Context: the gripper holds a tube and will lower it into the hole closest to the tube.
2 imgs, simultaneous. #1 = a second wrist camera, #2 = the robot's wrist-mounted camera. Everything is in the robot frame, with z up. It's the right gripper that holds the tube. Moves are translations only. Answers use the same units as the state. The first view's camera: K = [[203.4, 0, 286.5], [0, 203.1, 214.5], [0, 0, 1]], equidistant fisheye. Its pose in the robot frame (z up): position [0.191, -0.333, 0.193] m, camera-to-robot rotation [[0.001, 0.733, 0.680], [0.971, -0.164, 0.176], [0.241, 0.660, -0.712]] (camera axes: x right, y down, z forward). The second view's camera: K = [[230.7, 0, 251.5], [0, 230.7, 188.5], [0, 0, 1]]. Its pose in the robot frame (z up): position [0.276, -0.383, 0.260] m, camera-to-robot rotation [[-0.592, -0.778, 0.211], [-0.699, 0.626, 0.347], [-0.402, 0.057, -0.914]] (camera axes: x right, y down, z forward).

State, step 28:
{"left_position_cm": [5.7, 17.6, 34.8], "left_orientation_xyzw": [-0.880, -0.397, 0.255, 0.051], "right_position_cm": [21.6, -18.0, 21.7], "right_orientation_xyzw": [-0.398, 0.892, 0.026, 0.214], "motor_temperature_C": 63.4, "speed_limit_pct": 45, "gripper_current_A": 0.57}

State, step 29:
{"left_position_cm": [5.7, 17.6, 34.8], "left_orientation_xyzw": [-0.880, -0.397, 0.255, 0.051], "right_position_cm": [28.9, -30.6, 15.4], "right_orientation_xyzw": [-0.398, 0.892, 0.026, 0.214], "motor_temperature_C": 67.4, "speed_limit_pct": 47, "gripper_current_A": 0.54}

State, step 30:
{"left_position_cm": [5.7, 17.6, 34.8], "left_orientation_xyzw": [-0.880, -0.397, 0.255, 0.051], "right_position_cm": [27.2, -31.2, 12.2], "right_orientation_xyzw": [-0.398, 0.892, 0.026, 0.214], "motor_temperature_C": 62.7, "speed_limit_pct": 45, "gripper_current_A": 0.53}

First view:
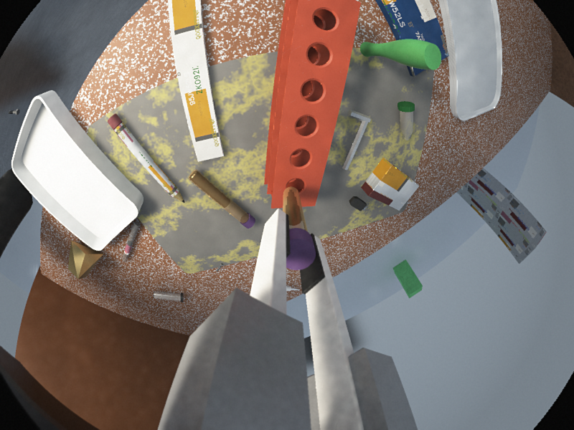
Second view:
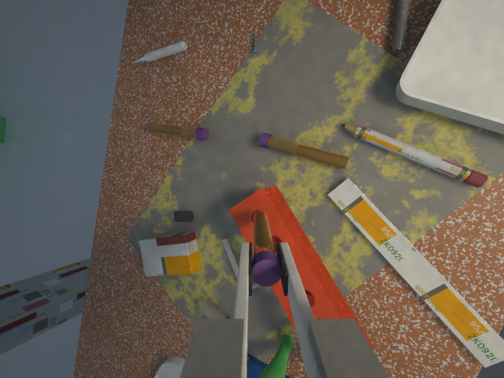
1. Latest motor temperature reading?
62.7 C
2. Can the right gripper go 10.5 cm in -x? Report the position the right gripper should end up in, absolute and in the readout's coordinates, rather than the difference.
[16.7, -31.2, 12.2]
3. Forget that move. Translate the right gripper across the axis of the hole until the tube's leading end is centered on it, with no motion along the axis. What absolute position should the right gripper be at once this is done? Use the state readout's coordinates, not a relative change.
[27.3, -30.4, 12.2]
